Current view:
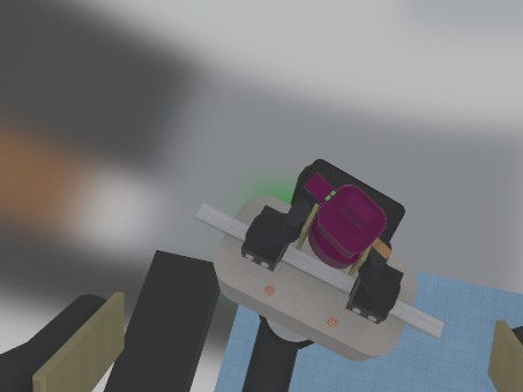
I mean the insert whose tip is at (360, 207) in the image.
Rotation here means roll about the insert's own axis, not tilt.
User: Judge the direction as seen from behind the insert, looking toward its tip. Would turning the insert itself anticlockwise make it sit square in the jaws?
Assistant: No
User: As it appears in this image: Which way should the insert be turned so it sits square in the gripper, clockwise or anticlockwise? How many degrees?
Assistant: Anticlockwise, 18°
